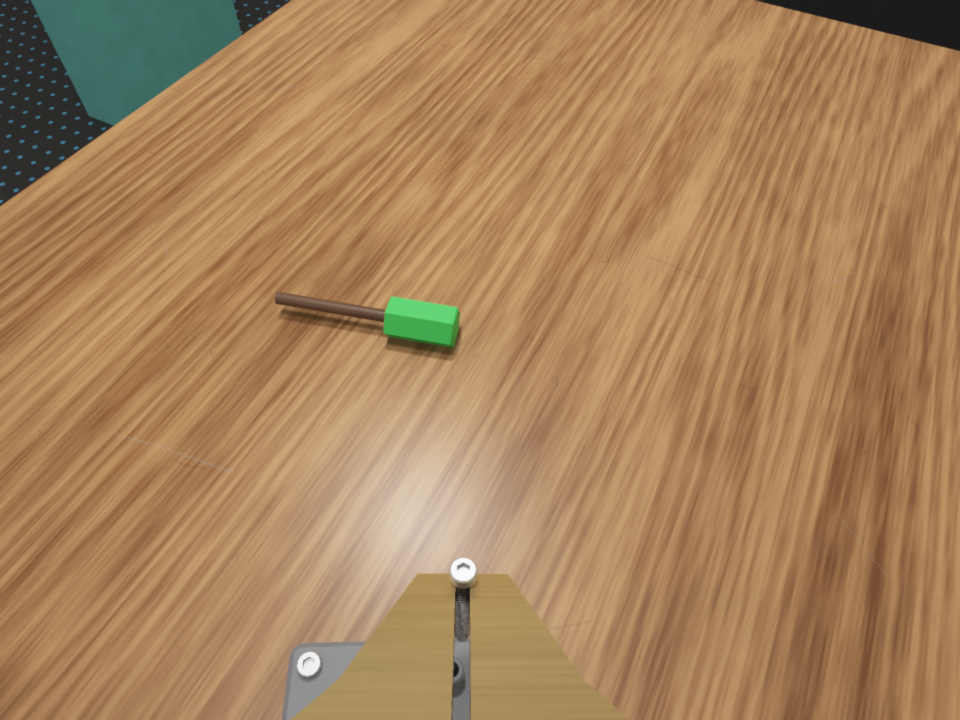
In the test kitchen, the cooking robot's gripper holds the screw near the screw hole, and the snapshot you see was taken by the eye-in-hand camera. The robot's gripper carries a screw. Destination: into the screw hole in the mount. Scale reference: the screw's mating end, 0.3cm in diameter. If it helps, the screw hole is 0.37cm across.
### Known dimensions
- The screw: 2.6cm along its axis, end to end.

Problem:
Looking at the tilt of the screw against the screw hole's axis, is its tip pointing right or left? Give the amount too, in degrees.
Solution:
0°
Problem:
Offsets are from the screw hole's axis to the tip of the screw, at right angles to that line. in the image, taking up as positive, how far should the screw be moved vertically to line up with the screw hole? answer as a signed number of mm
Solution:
+1 mm
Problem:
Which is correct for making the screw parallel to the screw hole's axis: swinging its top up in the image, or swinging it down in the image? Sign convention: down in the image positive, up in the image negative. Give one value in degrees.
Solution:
9
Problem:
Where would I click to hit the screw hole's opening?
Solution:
(451, 669)
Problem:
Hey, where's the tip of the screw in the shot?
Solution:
(461, 634)
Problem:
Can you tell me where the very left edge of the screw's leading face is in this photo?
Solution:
(454, 634)
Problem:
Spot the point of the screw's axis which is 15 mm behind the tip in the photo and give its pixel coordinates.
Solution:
(462, 599)
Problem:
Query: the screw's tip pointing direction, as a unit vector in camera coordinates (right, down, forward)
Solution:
[-0.03, 0.71, 0.71]
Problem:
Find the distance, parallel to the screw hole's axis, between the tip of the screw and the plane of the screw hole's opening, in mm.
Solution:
Can't tell exactly when looking along the axis: about 27 to 45 mm. A side view would settle it.
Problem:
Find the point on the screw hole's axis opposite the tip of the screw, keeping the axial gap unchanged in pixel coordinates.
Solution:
(449, 631)
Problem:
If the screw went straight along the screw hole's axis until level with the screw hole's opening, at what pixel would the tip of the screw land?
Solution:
(461, 672)
